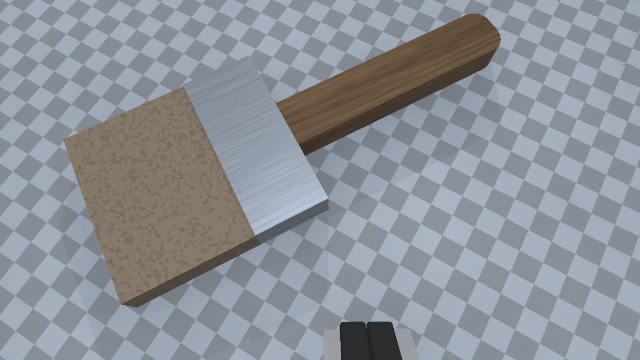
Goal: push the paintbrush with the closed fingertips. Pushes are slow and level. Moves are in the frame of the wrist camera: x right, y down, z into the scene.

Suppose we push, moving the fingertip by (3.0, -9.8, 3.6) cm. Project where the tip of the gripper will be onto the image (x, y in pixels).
(434, 46)

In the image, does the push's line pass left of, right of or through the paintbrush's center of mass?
Right of it

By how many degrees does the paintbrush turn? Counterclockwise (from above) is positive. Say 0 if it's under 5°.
13

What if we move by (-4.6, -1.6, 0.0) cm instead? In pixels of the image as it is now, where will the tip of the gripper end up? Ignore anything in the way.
(211, 287)

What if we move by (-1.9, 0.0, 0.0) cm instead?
(300, 339)
